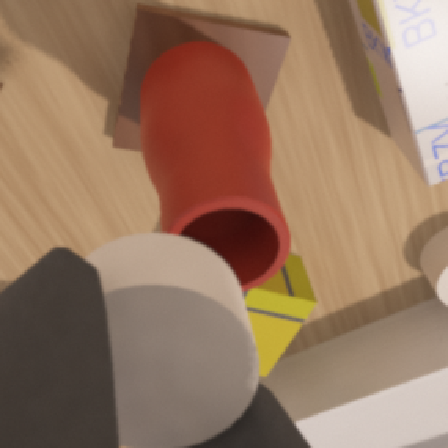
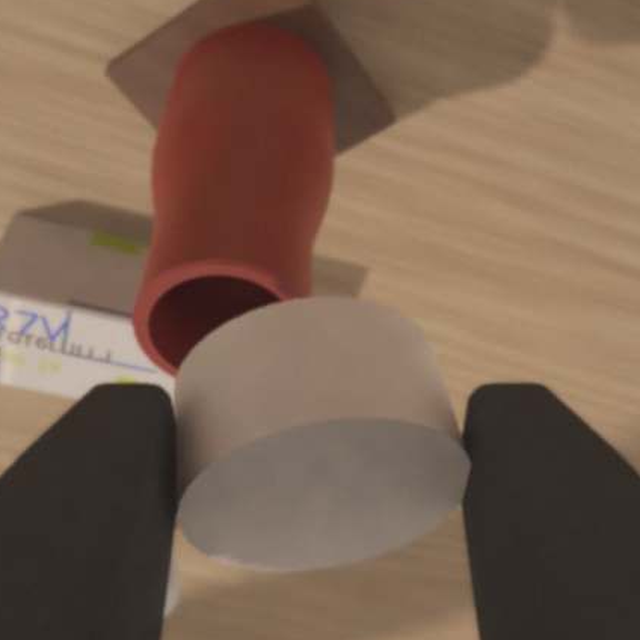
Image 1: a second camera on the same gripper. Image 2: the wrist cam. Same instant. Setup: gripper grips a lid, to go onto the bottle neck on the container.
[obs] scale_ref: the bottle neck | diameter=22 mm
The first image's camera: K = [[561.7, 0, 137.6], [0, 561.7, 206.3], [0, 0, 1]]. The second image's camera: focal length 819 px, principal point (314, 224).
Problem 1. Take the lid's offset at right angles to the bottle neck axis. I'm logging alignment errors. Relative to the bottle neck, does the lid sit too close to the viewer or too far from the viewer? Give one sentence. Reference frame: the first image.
It sits too close to the viewer.

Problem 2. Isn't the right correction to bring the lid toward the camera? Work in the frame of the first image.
No

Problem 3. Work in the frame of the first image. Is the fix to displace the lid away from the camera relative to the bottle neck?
Yes

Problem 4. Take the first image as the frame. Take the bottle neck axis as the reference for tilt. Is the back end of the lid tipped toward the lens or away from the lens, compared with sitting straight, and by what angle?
Toward the lens, 11°

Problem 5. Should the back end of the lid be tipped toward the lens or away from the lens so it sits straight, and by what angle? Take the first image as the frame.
Away from the lens, 11°

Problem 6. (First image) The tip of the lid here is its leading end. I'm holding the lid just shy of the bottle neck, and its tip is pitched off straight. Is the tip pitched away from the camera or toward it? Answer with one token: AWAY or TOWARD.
AWAY

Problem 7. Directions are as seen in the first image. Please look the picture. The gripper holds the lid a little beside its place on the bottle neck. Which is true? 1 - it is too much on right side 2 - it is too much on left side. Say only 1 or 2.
2

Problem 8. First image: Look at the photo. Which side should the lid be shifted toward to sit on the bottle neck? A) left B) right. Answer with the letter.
B

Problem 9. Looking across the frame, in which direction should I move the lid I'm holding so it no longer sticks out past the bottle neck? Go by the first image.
To the right.
